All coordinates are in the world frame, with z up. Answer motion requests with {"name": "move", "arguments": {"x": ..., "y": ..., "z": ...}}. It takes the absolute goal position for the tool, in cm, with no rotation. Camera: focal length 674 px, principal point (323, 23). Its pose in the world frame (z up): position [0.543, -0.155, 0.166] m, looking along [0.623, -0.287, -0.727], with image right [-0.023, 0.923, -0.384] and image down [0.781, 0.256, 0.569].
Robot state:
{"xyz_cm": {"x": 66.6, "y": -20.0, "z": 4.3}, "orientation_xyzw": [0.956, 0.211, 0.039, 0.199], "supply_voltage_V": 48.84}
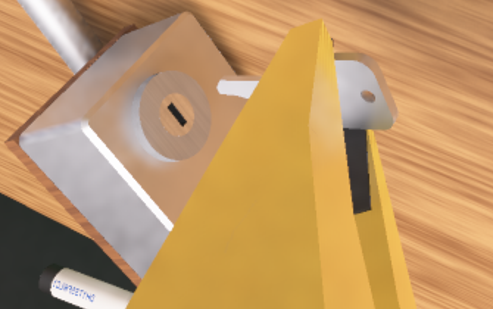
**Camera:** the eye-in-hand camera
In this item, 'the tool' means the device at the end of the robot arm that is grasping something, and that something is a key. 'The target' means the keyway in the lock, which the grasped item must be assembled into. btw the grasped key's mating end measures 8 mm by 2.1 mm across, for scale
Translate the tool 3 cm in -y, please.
{"name": "move", "arguments": {"x": 66.6, "y": -23.0, "z": 4.3}}

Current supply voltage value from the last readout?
48.84 V

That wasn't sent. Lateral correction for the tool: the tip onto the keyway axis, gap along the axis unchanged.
{"name": "move", "arguments": {"x": 67.1, "y": -19.7, "z": 4.2}}
